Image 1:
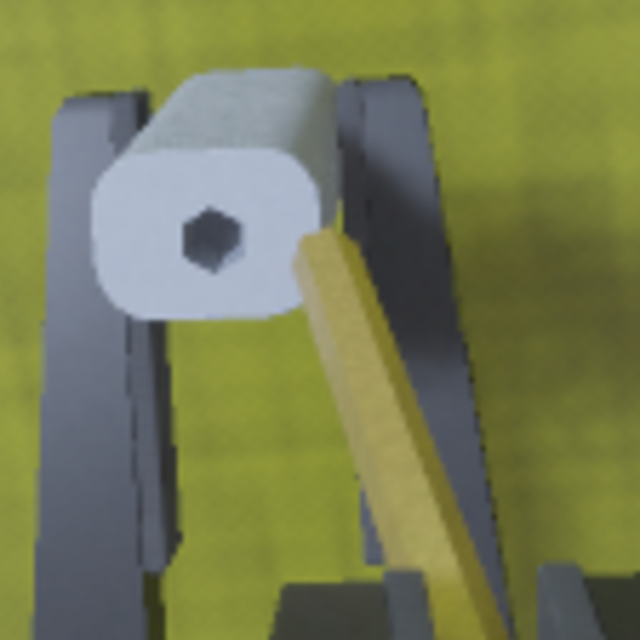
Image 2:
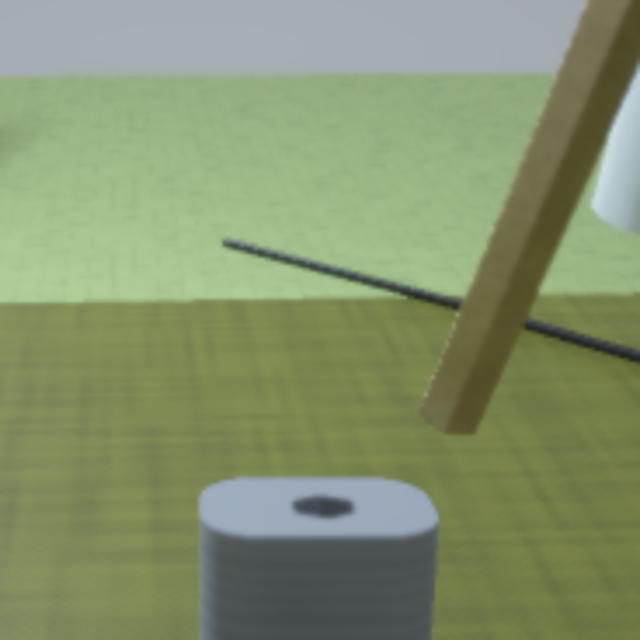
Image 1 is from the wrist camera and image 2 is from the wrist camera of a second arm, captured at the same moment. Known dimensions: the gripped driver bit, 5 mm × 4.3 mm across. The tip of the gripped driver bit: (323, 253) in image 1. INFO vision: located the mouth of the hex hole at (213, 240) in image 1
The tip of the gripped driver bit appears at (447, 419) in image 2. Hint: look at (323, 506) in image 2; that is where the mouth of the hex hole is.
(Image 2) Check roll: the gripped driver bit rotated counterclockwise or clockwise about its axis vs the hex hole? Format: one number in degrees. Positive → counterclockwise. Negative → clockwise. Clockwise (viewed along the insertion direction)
-17
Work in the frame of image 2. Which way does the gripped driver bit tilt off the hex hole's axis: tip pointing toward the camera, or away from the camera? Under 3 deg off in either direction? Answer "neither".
away
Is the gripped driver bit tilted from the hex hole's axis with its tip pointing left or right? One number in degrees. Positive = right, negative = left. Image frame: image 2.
-16
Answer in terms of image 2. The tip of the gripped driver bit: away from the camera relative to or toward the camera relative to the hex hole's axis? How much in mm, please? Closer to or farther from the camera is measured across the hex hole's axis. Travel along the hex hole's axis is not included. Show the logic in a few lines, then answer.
Image 2: tip at (447, 419), hex hole at (323, 506)
Image 1: tip at (323, 253), hex hole at (213, 240)
Let g be the gap along the axis, d the offset away from image 2's camera, and s the offset to the right in image 2
s ≈ 8.7 mm
In image 2 it looks 6.8 mm out along the axis: 0.94 g + 0.34 d - 0.02 s = 6.8
In image 1 it looks -2.8 mm out along the axis: 0.27 g - 0.9 d - 0.35 s = -2.8
Solving: g = 6.8 mm, d = 1.8 mm
Final answer: away, 1.8 mm
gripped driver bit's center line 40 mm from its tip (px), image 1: (456, 626)
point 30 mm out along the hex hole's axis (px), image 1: (153, 357)
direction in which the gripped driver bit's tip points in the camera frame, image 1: [-0.17, -0.46, 0.87]
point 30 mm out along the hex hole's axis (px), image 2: (338, 89)
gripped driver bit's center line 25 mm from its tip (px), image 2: (587, 92)
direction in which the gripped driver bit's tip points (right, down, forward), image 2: [-0.23, 0.79, 0.57]
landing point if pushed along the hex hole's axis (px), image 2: (441, 505)
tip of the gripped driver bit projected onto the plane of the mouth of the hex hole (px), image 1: (329, 231)
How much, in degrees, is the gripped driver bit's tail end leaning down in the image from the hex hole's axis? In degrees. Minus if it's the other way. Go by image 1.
17
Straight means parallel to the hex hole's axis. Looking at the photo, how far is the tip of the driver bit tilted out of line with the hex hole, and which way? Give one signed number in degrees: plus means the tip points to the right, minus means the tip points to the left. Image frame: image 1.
-14°
